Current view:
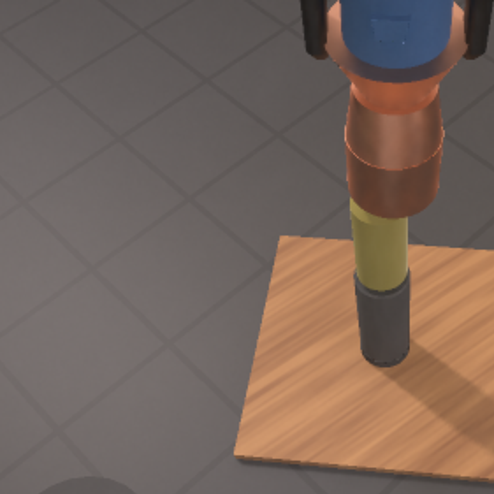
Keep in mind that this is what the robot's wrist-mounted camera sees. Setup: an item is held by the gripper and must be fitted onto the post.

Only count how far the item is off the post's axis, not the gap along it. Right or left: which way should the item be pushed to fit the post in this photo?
It should be pushed to the left.
